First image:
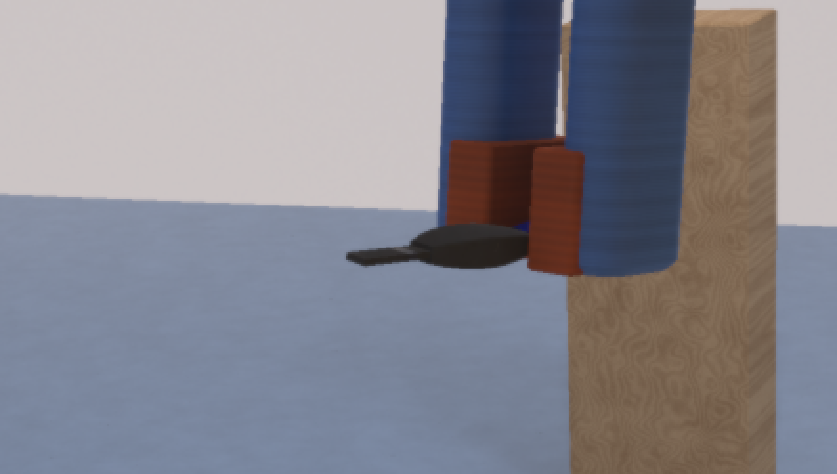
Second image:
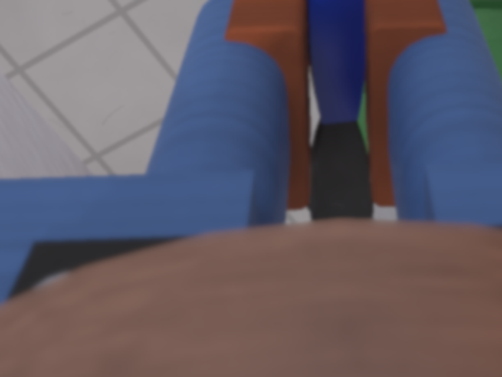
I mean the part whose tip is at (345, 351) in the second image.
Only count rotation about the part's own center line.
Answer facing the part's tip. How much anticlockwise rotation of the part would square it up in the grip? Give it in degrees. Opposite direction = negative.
7.9

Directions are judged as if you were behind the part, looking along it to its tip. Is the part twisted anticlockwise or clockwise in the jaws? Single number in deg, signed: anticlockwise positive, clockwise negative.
7.9

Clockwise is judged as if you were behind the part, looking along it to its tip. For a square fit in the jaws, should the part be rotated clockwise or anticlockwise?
Clockwise
